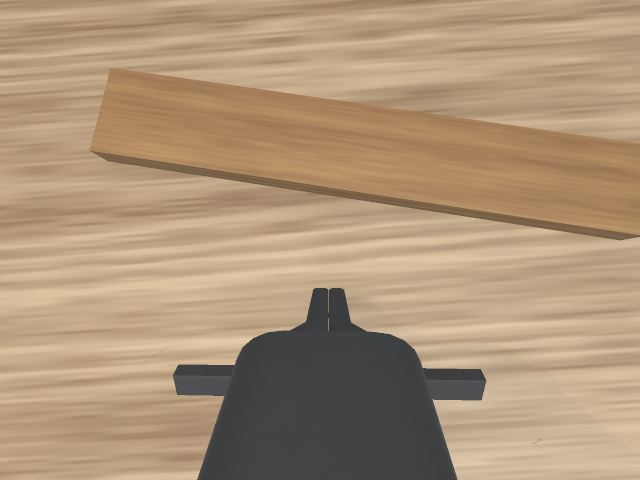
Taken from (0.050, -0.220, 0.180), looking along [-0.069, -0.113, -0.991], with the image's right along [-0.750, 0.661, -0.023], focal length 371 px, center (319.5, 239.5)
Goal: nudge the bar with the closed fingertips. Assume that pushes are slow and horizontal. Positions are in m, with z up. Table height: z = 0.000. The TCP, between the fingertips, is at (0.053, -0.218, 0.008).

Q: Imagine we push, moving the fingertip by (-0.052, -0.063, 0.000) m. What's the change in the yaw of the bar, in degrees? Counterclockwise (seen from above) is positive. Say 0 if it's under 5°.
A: -15

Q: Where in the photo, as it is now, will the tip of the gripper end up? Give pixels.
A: (323, 128)

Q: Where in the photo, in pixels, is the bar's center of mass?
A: (363, 153)

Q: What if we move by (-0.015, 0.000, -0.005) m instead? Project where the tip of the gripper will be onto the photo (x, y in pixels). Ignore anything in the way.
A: (352, 275)

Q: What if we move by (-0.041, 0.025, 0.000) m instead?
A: (431, 280)
